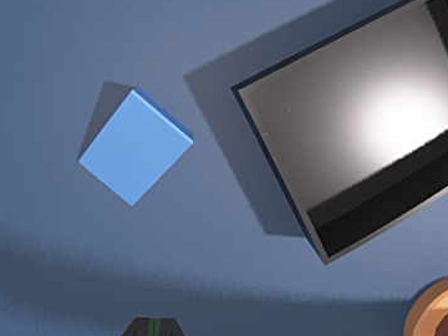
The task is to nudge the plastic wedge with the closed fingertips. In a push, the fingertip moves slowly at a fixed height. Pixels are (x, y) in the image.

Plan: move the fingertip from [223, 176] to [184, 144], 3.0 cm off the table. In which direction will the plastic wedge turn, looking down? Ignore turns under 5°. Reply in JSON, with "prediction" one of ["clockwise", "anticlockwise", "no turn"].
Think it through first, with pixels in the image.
In the image, it goes mostly left.
The center of mass is at [141, 140]. Projected to the push's height, it's at [139, 144].
The push's line passes above the center of mass.
Pushing left, above the center of mass, turns it counterclockwise.
Answer: {"prediction": "anticlockwise"}
